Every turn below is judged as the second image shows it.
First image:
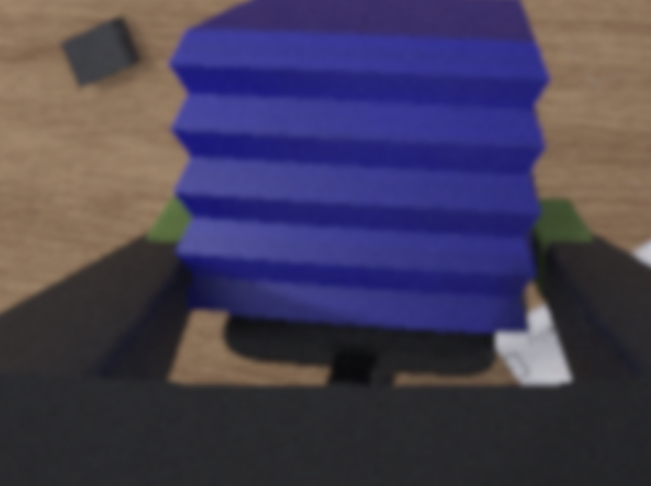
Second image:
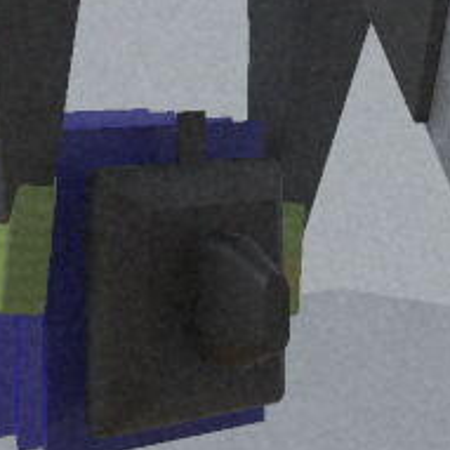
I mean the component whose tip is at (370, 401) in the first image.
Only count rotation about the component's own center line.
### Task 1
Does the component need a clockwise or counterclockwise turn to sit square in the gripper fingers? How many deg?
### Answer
Clockwise, 7°
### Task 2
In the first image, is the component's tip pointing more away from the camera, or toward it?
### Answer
Away
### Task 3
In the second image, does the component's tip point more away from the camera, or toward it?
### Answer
Toward
